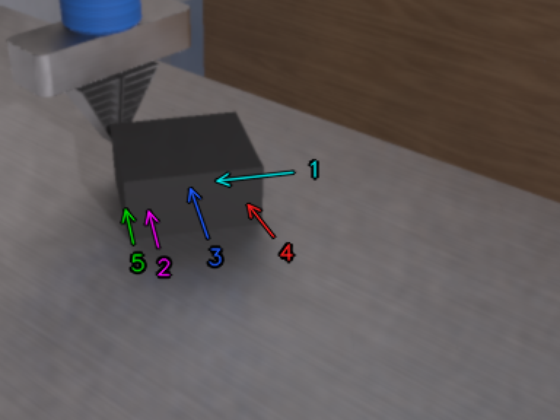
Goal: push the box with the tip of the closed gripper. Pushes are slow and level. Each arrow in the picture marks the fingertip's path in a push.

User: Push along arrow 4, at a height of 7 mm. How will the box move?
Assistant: It slides, and turns counterclockwise by about 20° (seen from above).
